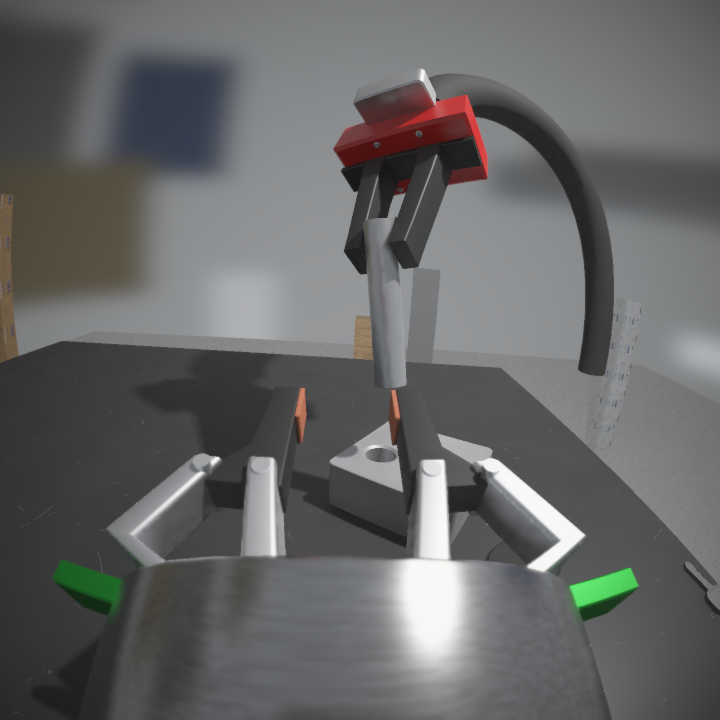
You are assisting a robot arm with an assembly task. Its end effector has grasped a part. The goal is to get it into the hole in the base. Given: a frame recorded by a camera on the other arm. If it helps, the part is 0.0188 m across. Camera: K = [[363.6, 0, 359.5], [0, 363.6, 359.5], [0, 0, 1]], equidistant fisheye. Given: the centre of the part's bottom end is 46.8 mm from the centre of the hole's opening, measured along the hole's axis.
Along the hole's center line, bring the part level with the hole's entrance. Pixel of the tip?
(384, 453)

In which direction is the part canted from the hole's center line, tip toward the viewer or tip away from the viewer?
toward

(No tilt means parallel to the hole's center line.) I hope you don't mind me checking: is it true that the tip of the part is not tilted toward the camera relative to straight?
No

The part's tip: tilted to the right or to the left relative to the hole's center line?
right

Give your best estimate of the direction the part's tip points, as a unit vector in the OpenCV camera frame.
[0.07, 0.99, 0.11]

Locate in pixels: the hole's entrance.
(380, 453)

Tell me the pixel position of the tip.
(390, 384)

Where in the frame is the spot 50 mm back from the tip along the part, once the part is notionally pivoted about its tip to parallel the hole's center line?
(397, 299)

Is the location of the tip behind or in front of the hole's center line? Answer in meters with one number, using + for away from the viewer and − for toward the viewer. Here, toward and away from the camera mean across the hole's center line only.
-0.0004

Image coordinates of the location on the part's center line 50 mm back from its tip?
(385, 299)

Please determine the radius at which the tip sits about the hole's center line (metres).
0.0024 m
